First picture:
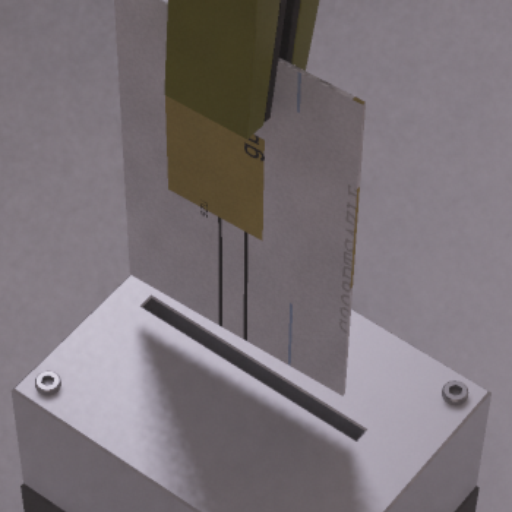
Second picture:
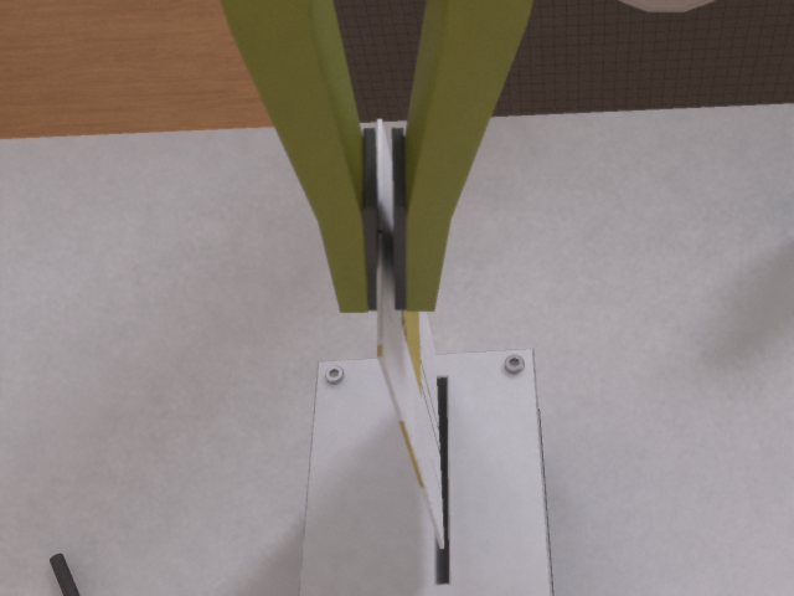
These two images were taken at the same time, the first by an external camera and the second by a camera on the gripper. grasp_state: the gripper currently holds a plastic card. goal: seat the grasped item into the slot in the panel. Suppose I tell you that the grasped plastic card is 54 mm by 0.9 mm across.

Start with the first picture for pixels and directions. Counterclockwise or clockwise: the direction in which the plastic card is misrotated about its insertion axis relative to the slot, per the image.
counterclockwise
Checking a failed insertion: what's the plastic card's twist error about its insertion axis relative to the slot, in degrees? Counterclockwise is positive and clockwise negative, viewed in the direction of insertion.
2.1°
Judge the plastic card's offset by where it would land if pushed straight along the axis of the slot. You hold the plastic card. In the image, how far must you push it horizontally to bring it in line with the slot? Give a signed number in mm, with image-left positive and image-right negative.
-3.4 mm
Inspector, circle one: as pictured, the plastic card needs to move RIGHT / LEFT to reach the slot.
Right
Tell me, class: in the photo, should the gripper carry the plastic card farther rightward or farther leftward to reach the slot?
It should carry it farther rightward.
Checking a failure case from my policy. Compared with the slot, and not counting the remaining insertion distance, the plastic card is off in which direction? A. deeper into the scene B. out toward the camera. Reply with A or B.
A
